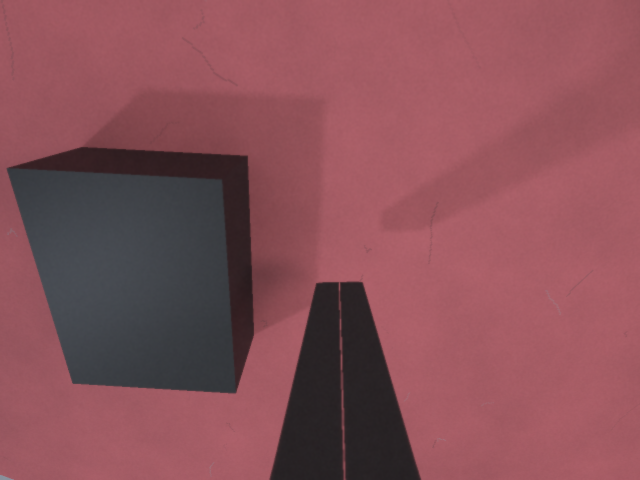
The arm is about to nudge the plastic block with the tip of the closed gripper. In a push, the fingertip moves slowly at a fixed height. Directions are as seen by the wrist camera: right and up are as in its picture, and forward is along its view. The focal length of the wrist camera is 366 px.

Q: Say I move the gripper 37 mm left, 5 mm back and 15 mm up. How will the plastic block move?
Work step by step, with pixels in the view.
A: The push goes from (339, 290) to (201, 237).
In the view, it goes mostly left.
The center of mass is at (159, 270). Projected to the push's height, it's at (147, 283).
The push's line passes above the center of mass.
Pushing left, above the center of mass, turns it counterclockwise.
Answer: It slides, and turns counterclockwise by about 20° (seen from above).

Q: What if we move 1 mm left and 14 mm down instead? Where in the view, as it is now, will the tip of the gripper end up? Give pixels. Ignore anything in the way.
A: (336, 340)

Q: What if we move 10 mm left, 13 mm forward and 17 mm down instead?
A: (305, 339)

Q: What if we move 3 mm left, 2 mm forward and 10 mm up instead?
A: (330, 253)

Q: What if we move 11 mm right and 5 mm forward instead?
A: (376, 287)

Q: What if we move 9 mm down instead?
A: (339, 322)

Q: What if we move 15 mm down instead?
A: (339, 343)
